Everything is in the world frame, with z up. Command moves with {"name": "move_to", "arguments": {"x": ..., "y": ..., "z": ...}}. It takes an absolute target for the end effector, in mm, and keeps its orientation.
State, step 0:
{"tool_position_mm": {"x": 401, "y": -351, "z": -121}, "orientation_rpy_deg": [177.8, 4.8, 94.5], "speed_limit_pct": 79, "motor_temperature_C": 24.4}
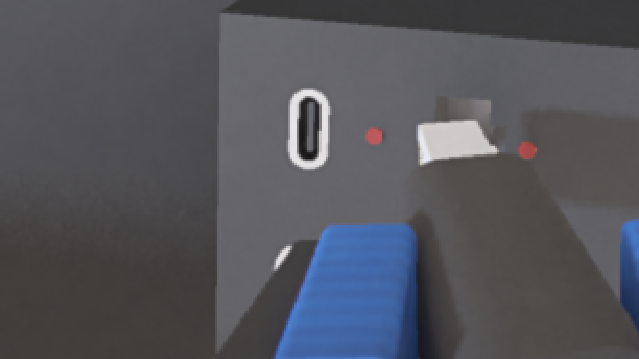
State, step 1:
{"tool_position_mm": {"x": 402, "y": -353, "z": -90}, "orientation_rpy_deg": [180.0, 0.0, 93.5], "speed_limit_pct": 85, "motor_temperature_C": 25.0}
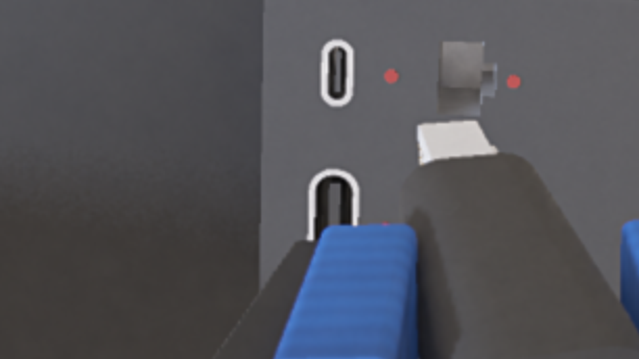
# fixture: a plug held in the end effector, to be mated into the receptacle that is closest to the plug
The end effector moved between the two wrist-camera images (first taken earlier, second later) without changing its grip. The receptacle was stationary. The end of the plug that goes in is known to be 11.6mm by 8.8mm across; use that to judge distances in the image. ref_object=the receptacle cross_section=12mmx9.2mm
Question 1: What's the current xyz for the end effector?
{"x": 402, "y": -353, "z": -90}

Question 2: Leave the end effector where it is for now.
{"name": "move_to", "arguments": {"x": 402, "y": -353, "z": -90}}

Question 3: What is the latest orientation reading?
[180.0, 0.0, 93.5]

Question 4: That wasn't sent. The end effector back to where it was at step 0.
{"name": "move_to", "arguments": {"x": 401, "y": -351, "z": -121}}
